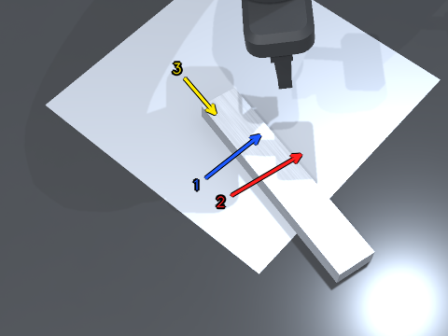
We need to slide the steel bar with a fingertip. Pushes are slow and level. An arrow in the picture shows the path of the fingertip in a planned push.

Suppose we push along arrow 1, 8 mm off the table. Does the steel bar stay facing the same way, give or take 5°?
No.
